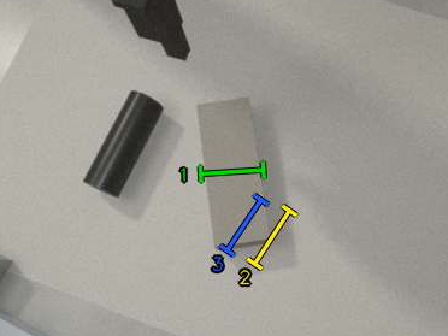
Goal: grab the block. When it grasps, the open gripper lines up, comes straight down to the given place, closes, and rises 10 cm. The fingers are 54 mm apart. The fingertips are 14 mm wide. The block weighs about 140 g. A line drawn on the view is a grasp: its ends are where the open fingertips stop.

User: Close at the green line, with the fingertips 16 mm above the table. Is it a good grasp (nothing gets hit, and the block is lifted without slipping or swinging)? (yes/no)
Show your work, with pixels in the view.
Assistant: Open fingertips: [200, 174] and [263, 169]
Way in: clear.
The fingers overlap it by 12 mm from their tips.
Width at the pads: 46 mm
Once gripped, the pads press on it about 5° from head-on.
Weight: about 140 g
Center of mass: [234, 174], 1 mm horizontally from the middle of where it's gripped
The pads can hold that.
Answer: yes
